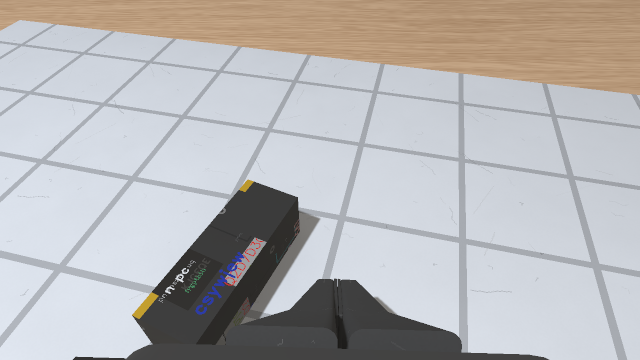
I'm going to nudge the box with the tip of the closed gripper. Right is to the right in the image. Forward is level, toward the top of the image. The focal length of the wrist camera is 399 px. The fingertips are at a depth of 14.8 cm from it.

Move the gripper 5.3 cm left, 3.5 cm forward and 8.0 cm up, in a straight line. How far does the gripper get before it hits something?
All the way
